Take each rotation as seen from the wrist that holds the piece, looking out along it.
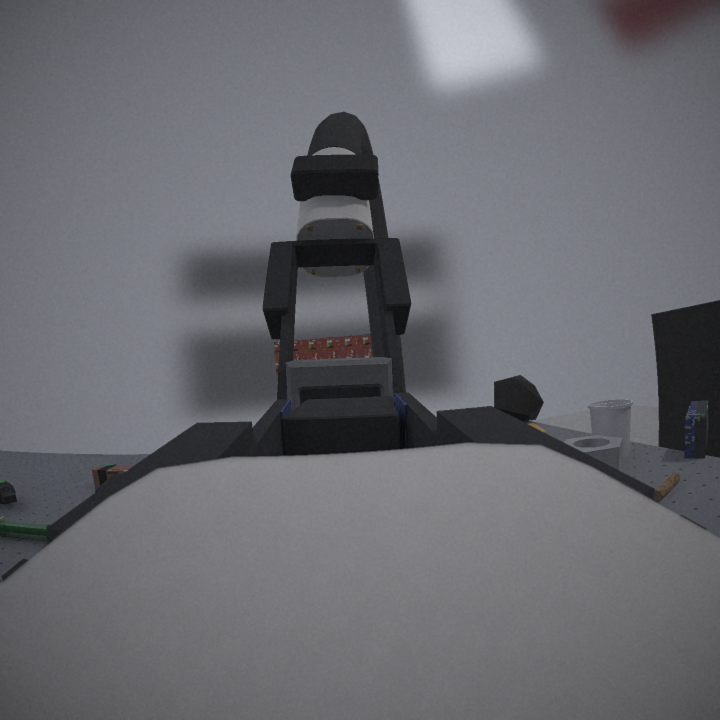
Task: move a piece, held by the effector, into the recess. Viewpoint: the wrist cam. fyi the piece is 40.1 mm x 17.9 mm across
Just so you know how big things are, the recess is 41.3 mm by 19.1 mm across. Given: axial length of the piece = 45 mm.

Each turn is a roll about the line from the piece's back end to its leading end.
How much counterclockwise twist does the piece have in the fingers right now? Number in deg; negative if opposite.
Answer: 0.0
